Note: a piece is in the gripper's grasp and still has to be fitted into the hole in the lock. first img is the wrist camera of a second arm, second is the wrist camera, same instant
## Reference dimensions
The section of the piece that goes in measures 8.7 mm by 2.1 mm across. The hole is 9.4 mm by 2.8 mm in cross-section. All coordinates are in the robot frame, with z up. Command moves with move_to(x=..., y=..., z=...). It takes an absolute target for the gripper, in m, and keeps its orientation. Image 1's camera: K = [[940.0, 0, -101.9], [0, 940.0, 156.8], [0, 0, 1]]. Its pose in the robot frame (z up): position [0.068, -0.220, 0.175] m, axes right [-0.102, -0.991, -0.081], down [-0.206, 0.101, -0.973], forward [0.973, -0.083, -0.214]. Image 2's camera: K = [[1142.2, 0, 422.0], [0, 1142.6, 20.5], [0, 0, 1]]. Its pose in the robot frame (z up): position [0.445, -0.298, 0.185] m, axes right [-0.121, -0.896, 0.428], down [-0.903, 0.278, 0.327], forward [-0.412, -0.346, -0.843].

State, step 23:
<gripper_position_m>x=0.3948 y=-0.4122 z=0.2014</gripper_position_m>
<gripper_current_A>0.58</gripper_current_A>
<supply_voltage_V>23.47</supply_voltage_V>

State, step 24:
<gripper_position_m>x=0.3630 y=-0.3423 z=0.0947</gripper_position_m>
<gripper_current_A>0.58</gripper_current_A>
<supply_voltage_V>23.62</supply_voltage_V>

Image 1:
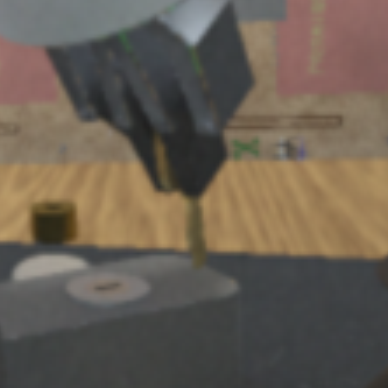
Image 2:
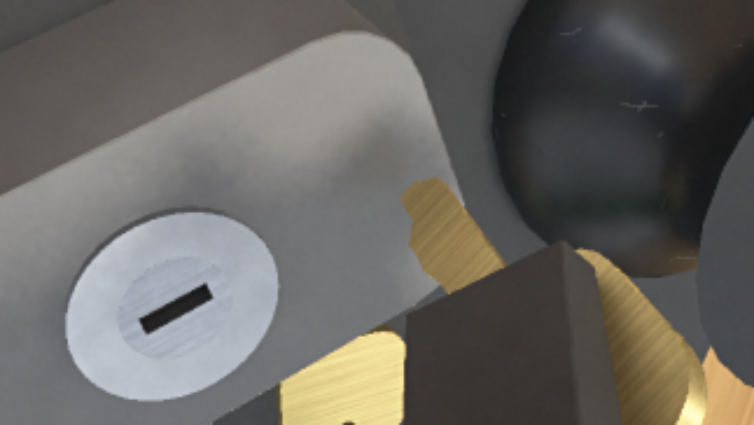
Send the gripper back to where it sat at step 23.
move_to(x=0.3948, y=-0.4122, z=0.2014)
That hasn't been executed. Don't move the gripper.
move_to(x=0.3630, y=-0.3423, z=0.0947)
